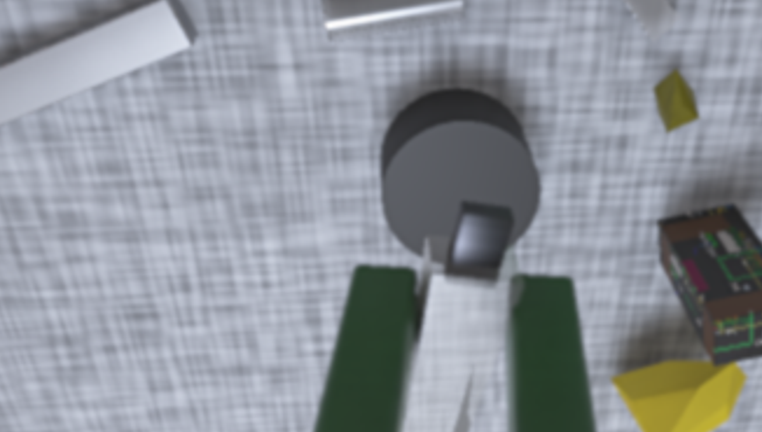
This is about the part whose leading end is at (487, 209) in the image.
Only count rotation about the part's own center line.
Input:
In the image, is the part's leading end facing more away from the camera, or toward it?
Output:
toward

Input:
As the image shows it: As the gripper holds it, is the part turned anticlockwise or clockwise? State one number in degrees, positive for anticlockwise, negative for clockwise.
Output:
7.9

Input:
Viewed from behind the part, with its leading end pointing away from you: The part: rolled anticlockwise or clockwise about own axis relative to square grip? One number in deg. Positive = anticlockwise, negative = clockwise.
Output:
-7.9
